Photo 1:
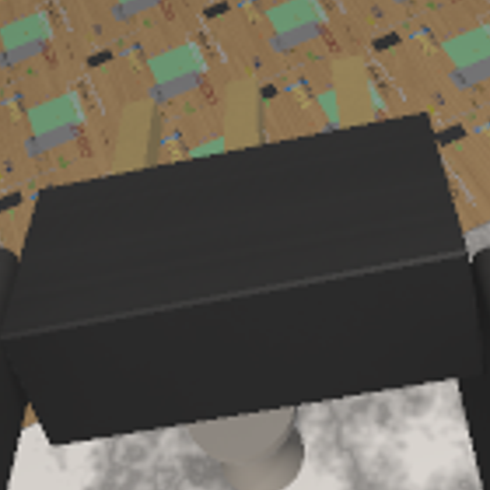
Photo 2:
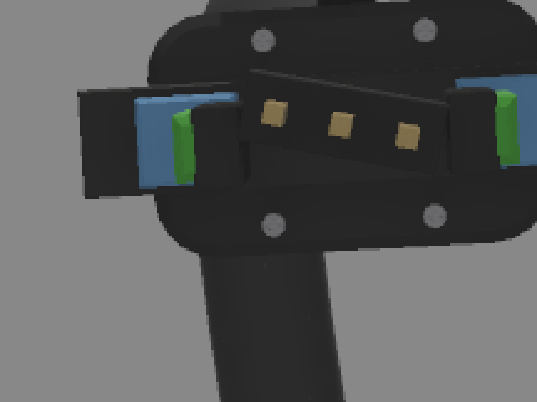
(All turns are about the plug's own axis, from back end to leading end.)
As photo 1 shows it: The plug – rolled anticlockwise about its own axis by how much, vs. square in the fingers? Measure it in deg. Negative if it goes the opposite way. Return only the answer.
13
